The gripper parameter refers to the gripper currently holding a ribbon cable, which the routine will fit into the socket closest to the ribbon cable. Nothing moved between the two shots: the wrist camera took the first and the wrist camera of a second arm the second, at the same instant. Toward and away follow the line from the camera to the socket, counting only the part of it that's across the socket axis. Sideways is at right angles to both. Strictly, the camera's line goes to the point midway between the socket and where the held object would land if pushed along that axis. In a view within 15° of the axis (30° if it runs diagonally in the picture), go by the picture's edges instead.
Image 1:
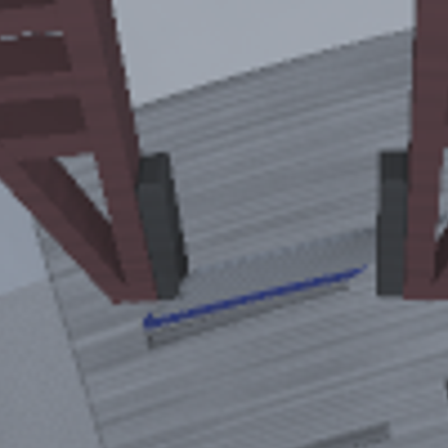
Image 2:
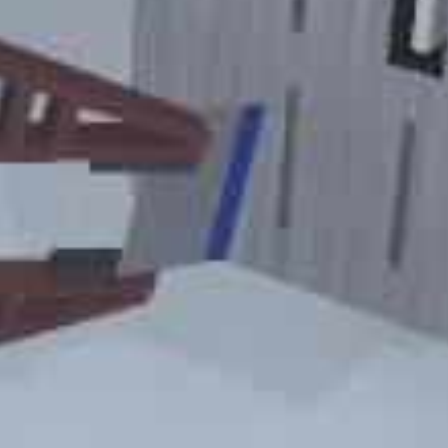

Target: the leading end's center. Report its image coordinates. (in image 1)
x=239, y=304
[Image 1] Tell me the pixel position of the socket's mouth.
x=245, y=310
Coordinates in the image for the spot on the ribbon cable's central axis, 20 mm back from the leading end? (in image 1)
x=287, y=268
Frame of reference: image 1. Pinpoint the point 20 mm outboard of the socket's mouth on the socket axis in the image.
x=226, y=296
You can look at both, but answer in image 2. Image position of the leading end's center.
x=256, y=180
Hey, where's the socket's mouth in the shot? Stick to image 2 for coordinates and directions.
x=286, y=161
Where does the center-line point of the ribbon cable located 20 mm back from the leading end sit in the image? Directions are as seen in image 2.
x=185, y=188
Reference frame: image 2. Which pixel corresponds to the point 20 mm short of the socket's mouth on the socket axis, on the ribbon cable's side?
x=211, y=212
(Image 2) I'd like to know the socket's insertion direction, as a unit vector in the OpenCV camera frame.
[0.70, -0.36, 0.62]
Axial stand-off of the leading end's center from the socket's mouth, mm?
8.4 mm
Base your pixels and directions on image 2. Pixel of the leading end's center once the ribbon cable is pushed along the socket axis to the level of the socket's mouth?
x=286, y=160
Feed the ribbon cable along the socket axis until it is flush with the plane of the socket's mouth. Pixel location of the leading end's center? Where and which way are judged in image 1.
x=246, y=310
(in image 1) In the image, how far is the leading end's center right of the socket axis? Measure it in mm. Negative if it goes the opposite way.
+0.1
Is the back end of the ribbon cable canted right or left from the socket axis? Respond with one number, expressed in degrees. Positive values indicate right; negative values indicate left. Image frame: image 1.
+19
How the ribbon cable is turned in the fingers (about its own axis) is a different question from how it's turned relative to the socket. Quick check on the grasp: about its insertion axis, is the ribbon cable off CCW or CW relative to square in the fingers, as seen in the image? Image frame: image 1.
CCW
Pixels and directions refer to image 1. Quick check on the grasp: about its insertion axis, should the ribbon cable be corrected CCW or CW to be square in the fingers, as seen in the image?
CW
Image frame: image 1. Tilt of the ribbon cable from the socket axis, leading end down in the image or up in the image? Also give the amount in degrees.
5 degrees down
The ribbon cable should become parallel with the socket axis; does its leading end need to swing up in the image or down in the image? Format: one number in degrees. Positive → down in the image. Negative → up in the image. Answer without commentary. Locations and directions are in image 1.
-5
